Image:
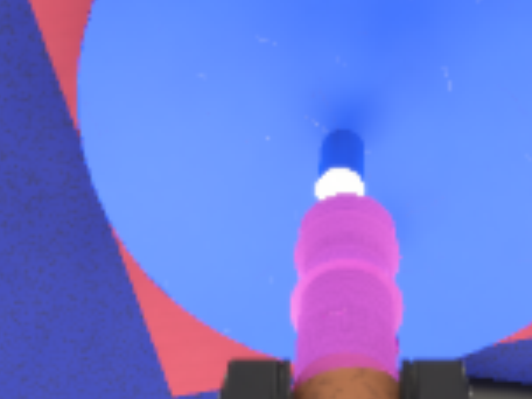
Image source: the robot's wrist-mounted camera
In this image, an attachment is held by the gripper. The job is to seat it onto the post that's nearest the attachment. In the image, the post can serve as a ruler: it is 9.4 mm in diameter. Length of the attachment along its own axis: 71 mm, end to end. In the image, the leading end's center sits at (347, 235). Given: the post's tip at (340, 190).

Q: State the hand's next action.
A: Move the attachment 1.9 mm left and 3.8 mm away from the camera. Then guide it straight on.
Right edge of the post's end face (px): (363, 192)
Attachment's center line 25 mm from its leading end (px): (346, 306)
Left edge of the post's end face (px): (316, 189)
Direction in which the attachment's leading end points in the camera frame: [0.00, -0.56, 0.83]
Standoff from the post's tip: 26.8 mm
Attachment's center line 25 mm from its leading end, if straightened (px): (343, 307)
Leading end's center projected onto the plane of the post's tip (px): (350, 173)
